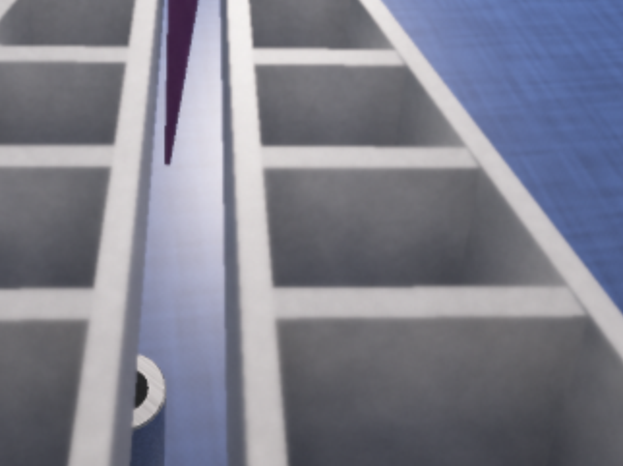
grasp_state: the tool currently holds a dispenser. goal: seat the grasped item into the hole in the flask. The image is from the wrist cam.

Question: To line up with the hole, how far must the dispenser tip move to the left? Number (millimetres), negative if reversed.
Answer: 6
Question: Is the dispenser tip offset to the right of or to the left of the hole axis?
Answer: right
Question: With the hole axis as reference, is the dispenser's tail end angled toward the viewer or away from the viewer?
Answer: away
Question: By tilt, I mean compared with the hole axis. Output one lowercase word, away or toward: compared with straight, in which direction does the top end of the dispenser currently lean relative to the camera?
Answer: away
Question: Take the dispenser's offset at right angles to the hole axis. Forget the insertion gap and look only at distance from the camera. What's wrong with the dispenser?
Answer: Too close to the camera.
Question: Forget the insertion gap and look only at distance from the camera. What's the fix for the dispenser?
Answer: Move it away from the camera.
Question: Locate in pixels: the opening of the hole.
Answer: [127, 389]
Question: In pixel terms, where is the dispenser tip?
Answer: [167, 163]
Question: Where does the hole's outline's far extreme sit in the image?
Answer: [127, 368]
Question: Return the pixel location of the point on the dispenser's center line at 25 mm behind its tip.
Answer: [182, 10]
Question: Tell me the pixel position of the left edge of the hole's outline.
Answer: [106, 391]
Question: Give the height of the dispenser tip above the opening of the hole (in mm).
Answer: 56 mm
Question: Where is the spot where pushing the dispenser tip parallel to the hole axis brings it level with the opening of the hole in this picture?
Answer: [163, 402]
